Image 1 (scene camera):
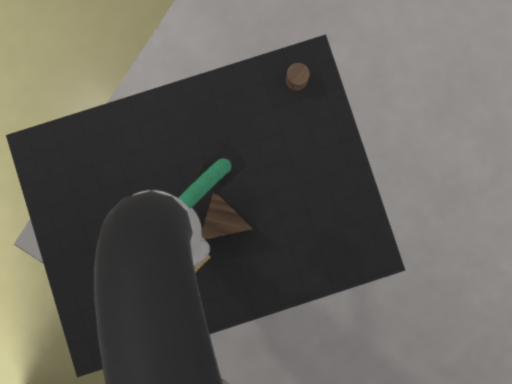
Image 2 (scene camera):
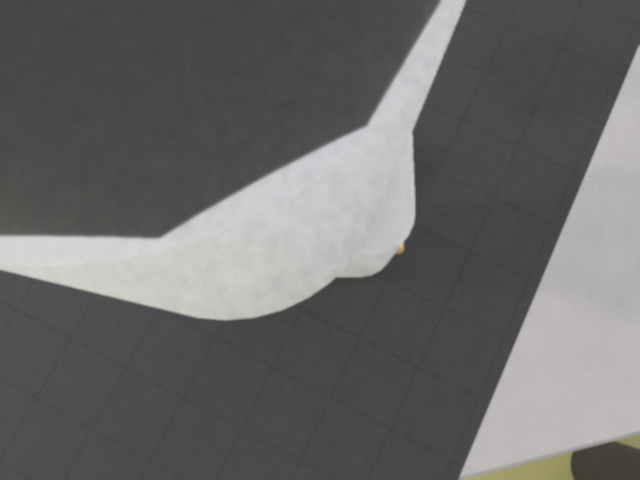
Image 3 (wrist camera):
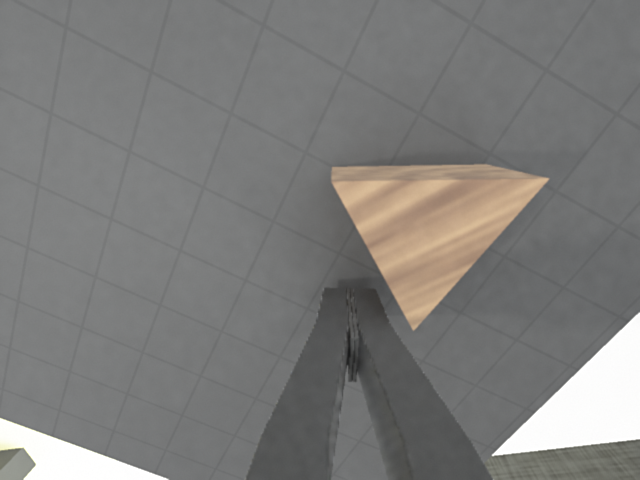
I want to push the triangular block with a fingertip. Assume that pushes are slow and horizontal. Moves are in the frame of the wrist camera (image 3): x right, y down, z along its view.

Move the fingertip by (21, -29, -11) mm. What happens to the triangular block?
It slides, and turns counterclockwise by about 45° (seen from above).

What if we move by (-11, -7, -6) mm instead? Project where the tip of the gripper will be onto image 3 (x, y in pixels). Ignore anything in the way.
(322, 293)
